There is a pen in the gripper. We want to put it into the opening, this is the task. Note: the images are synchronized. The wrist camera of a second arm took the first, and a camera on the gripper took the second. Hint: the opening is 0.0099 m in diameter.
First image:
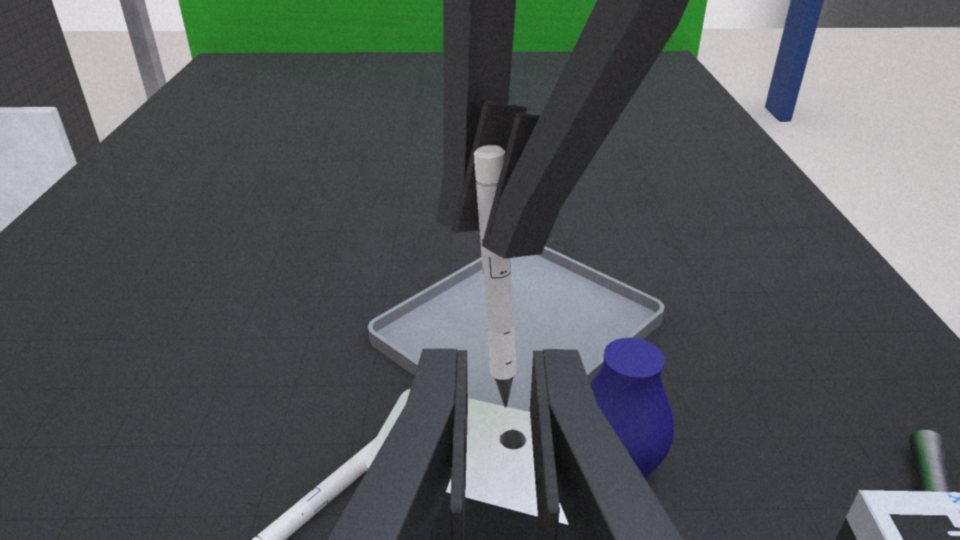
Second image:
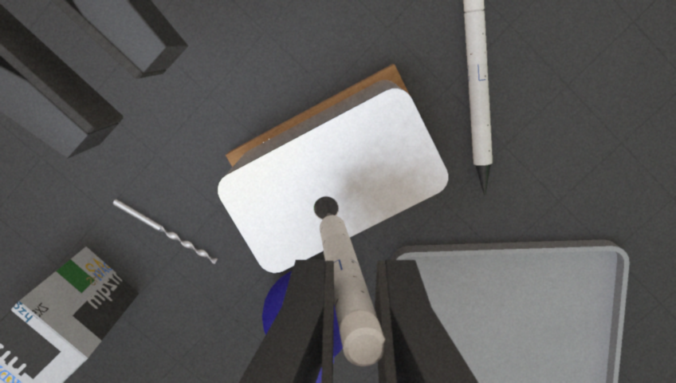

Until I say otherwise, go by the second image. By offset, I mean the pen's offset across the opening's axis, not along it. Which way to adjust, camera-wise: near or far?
Far.
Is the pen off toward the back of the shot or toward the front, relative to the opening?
Toward the front
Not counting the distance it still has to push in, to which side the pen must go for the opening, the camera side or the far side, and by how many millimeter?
To the far side, 3.2 mm.
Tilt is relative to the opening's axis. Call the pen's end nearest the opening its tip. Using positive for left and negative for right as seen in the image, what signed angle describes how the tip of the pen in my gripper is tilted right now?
5.6°
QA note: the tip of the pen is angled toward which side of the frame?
Left
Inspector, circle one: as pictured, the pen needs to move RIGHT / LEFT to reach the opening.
Left
